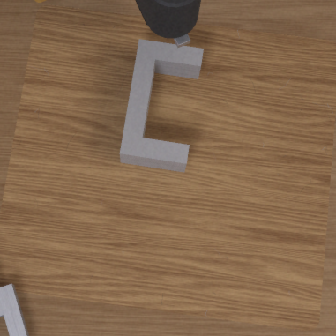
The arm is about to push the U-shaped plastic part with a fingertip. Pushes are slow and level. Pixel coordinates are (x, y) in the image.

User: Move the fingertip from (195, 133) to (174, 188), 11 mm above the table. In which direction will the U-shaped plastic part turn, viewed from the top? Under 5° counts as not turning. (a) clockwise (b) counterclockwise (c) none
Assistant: a

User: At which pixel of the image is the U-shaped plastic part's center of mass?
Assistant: (153, 104)

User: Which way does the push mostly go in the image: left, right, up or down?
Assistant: down
